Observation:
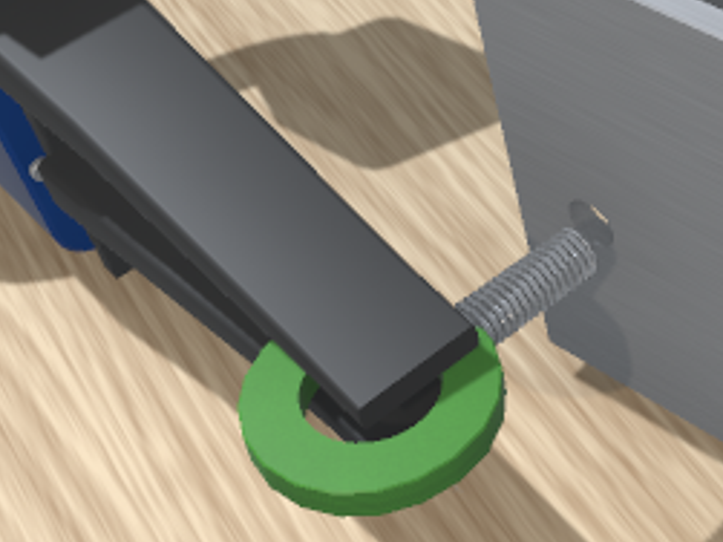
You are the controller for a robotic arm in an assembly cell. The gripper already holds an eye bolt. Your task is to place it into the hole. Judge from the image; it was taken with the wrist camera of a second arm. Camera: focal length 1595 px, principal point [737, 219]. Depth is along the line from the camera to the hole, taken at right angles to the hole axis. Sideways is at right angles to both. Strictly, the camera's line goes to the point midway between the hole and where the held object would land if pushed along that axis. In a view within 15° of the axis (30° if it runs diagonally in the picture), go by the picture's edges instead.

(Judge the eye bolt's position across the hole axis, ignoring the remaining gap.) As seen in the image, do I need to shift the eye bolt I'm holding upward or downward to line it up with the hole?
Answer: upward

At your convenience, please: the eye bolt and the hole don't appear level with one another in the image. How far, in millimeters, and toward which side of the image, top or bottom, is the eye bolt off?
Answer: Toward the bottom, 2.0 mm

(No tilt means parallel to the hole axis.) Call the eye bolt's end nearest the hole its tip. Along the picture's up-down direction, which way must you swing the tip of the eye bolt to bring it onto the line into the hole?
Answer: Upward

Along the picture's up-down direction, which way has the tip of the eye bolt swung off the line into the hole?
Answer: Downward

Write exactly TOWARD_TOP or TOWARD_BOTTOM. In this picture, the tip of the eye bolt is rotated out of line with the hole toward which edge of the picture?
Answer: TOWARD_BOTTOM
